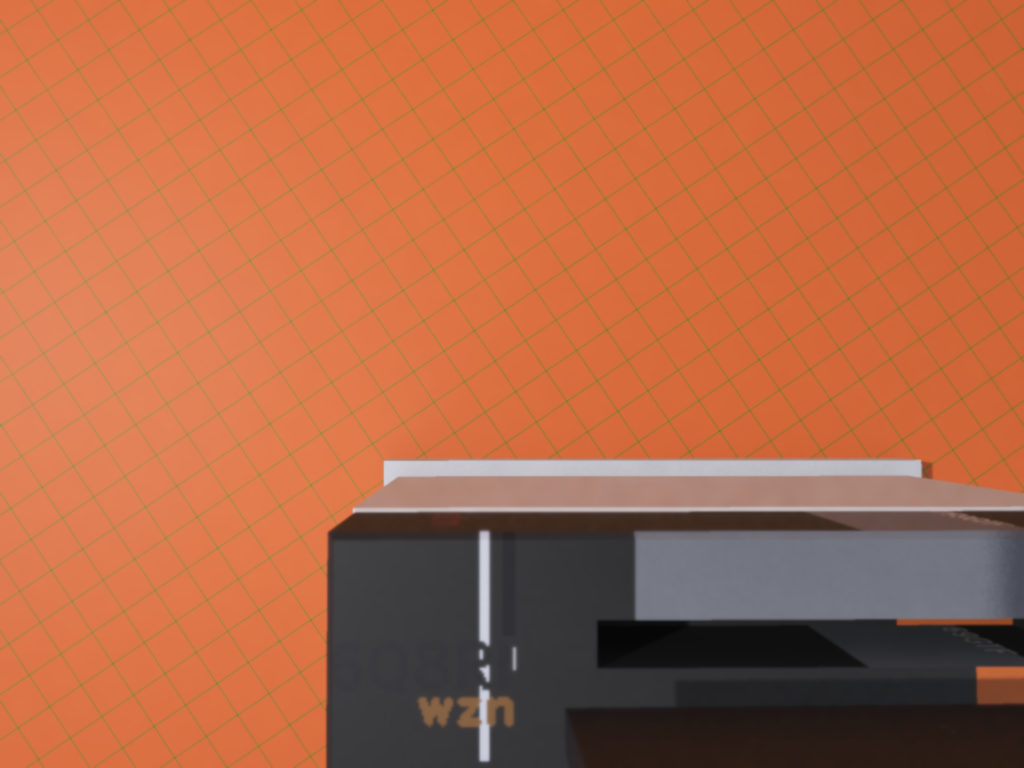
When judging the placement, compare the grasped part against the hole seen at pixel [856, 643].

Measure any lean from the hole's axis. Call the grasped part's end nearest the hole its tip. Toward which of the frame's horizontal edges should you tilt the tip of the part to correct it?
Toward the top edge
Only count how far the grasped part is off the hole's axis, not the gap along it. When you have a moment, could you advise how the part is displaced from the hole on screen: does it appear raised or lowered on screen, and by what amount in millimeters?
Lowered, 3 mm
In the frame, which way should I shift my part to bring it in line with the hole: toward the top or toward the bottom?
top
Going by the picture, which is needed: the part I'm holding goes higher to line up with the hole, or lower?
higher
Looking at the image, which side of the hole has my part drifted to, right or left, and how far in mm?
Left, 7 mm
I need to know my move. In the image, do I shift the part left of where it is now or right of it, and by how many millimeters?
Right of it, 7 mm
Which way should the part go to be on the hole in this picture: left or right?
right
